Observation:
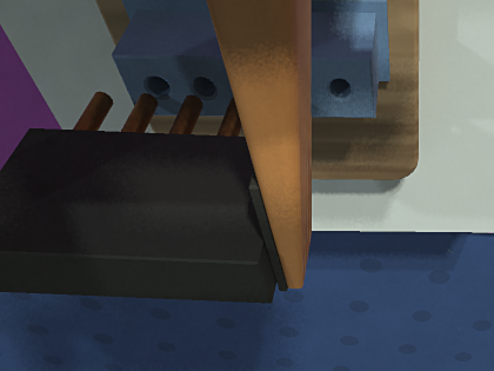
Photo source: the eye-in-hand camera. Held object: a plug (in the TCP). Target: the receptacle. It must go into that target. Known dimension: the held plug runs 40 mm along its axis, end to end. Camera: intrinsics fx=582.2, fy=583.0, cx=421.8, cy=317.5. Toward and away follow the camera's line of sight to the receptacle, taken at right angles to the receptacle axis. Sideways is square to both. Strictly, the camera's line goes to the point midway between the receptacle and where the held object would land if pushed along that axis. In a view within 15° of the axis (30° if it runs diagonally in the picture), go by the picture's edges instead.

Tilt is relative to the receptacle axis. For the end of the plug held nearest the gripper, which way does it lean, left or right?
left
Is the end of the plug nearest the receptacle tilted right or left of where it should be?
right
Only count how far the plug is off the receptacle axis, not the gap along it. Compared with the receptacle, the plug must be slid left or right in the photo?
Right
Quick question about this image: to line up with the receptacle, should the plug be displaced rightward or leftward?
It should be displaced rightward.
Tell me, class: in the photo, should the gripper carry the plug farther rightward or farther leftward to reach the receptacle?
It should carry it farther rightward.
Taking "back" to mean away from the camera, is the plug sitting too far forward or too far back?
too far back
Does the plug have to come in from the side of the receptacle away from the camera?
Yes
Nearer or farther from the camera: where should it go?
nearer
